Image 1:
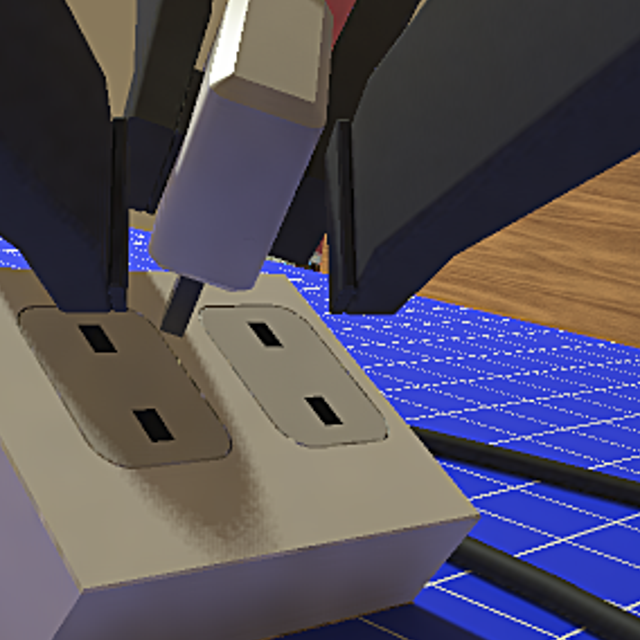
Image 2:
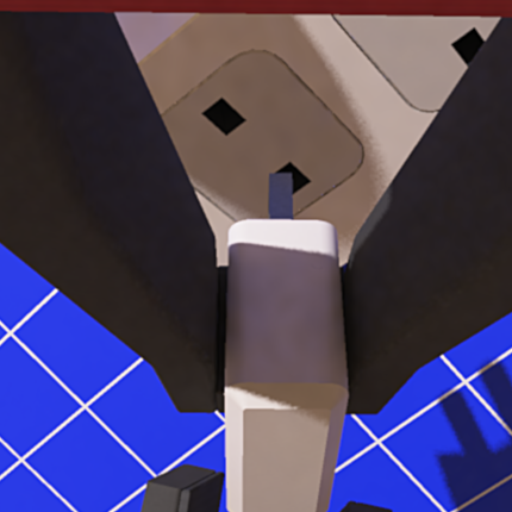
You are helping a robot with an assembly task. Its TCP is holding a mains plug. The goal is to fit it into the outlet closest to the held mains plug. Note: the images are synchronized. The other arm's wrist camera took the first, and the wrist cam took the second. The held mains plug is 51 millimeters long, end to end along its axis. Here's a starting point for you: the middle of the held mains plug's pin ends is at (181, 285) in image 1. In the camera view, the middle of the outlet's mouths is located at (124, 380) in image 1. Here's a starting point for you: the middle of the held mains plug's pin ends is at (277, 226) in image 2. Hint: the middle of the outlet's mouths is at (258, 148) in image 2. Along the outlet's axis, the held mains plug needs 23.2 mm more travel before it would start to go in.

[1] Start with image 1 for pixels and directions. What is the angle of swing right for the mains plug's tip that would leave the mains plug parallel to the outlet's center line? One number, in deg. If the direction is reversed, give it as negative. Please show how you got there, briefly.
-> Tip at (181, 285)
50 mm back along its center line: (279, 39)
If it were straight, that would be at (325, 46)
The difference has a component of 42.1 px left
At about 6.5 px/mm, that's 42.1 / 6.5 = 6.5 mm
Its tail end leans asin(6.5 / 50) = 7° that way, so its tip points right
Answer: -7

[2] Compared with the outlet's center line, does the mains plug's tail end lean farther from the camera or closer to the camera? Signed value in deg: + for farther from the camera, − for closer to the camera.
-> -7

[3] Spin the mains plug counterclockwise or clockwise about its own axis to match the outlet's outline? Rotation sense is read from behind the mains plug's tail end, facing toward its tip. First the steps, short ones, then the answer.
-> Across its tip, its midline runs from (170, 281) to (192, 289)
Matched to the outlet, that would run from (172, 287) to (190, 284)
So it's rolled about 39° clockwise
Answer: Counterclockwise
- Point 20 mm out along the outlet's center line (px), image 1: (173, 298)
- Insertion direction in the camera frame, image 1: [-0.45, 0.78, 0.43]
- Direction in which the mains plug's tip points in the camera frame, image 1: [-0.30, 0.79, 0.53]
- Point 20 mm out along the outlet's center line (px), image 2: (275, 213)
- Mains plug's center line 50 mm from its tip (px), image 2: (281, 465)
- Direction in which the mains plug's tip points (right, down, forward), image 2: [0.00, -0.80, 0.60]
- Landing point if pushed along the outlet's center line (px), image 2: (258, 150)
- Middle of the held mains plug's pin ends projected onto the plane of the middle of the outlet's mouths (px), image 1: (124, 381)
